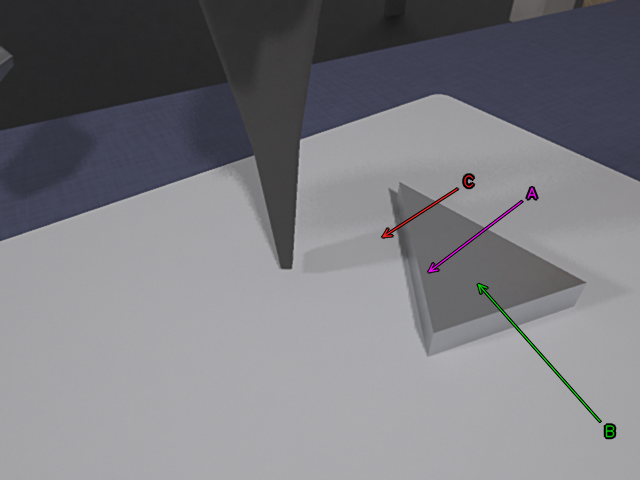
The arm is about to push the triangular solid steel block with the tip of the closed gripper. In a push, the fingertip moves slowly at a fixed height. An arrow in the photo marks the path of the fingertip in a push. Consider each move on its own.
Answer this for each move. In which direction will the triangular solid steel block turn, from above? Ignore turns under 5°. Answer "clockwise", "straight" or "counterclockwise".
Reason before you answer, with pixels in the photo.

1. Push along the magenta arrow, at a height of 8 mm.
Center of mass: [464, 267]
Path: [521, 201] to [429, 271]
Looking along the push, its line passes 7 mm right of the center of mass.
Pushing on the right turns it counterclockwise.
Answer: counterclockwise

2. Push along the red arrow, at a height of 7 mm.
Center of mass: [464, 267]
Path: [457, 189] to [383, 236]
Looking along the push, its line passes 32 mm right of the center of mass.
Pushing on the right turns it counterclockwise.
Answer: counterclockwise
